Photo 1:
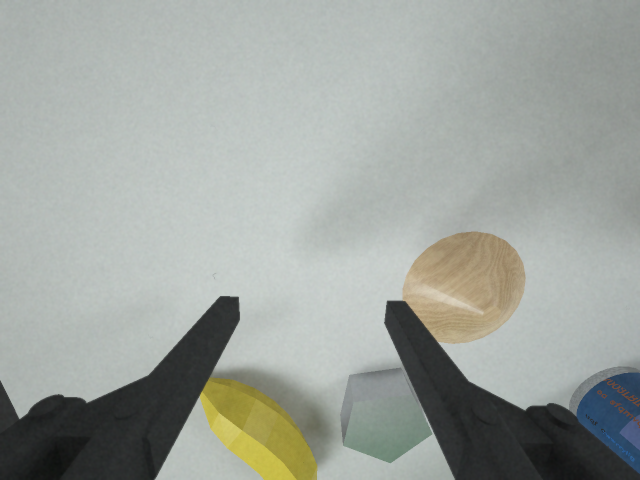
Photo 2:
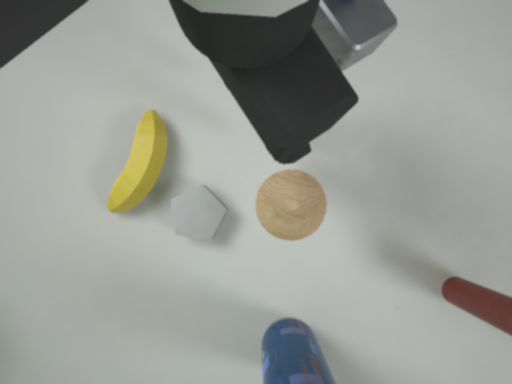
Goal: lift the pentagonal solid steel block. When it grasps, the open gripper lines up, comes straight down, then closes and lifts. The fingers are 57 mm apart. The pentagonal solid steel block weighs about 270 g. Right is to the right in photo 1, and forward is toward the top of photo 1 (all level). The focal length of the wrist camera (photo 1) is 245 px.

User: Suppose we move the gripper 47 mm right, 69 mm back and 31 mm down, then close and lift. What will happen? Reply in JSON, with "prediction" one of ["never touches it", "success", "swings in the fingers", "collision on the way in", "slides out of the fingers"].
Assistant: {"prediction": "success"}
